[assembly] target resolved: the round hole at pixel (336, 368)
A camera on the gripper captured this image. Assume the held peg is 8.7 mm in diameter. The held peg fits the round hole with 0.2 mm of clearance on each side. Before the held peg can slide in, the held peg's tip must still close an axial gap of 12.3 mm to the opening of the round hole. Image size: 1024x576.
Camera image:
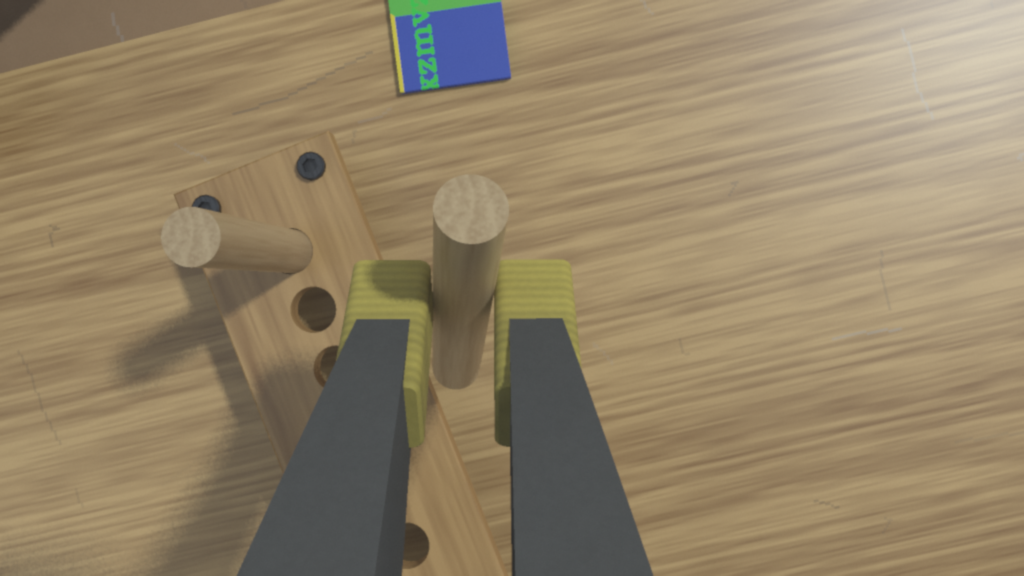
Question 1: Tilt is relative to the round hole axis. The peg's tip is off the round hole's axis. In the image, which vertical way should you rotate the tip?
Up

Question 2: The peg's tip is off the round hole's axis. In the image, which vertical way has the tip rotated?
Down

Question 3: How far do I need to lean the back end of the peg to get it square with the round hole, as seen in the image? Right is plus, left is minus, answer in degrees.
-7°

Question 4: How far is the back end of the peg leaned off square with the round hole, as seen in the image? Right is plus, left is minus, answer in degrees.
7°

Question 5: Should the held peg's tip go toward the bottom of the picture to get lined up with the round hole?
Yes

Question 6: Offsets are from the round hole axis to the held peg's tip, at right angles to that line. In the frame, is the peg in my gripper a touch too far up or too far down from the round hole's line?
up
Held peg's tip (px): (456, 366)
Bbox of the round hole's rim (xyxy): [313, 345, 359, 391]
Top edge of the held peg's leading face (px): (455, 343)
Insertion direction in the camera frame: [0.05, 0.00, 1.00]
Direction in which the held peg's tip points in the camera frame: [-0.08, 0.34, 0.94]
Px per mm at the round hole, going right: 5.0
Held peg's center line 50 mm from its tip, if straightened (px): (415, 397)
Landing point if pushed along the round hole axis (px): (462, 361)
